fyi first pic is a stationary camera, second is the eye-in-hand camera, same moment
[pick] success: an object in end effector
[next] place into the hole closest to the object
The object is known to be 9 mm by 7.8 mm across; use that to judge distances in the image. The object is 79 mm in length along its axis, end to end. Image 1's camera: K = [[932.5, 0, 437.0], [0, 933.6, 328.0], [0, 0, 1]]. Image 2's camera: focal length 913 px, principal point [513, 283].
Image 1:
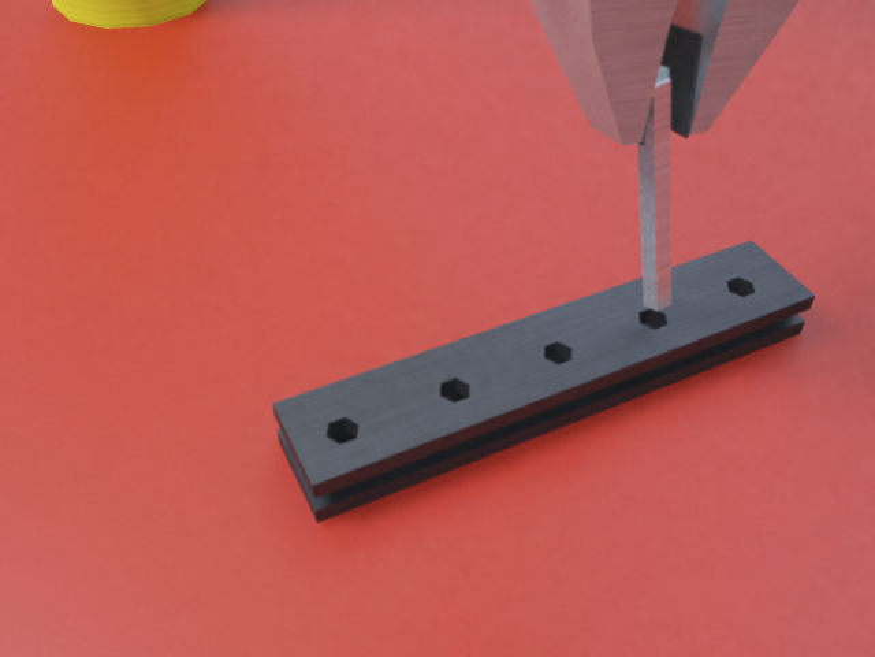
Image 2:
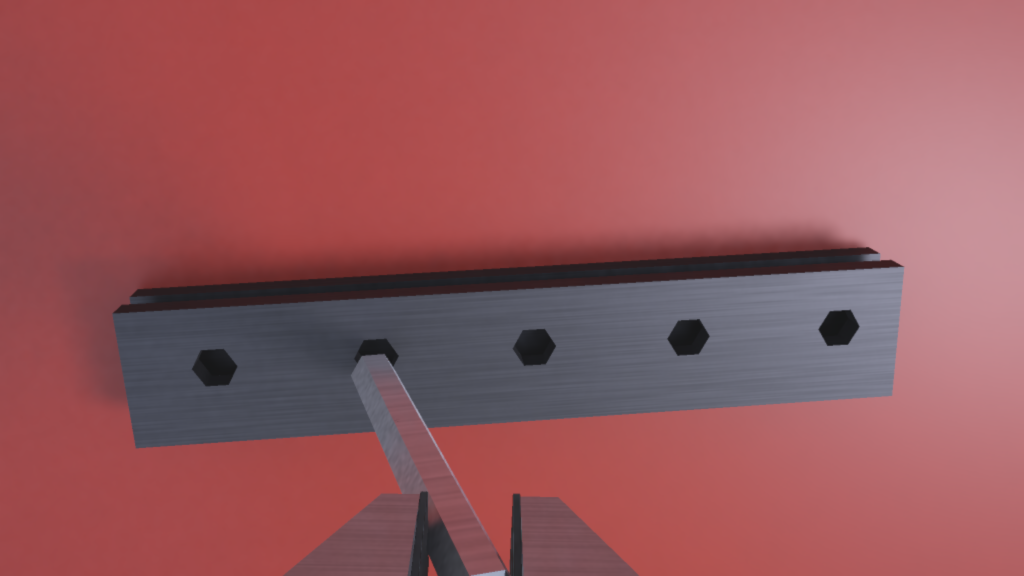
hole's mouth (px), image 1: [653, 318]
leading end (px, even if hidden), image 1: [657, 300]
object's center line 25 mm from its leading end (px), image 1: [655, 240]
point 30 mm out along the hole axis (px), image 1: [672, 239]
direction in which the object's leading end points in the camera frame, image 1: [0.19, 0.62, 0.76]
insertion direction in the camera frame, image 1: [-0.02, 0.72, 0.70]
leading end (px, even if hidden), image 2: [372, 372]
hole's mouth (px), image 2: [376, 357]
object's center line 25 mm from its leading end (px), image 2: [398, 422]
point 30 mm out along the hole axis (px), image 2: [366, 420]
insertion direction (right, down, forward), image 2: [-0.08, -0.29, 0.95]
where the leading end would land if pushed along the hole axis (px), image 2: [374, 360]
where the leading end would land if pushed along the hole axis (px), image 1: [652, 317]

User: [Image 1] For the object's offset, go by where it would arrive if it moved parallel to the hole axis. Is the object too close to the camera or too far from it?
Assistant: Too far

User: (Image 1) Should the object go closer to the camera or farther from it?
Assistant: Closer

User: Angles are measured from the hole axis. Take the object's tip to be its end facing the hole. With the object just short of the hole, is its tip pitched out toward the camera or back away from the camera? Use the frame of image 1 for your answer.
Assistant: Back away from the camera

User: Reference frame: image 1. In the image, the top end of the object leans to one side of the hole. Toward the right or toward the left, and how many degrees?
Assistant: Toward the left, 9°

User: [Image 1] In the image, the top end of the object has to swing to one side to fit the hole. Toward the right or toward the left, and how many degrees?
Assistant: Toward the right, 9°

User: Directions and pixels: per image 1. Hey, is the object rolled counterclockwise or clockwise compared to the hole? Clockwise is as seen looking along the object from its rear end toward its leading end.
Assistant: clockwise

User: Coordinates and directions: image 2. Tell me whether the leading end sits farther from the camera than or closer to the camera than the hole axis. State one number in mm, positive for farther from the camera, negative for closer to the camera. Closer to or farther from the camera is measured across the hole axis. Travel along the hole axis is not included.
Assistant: 1
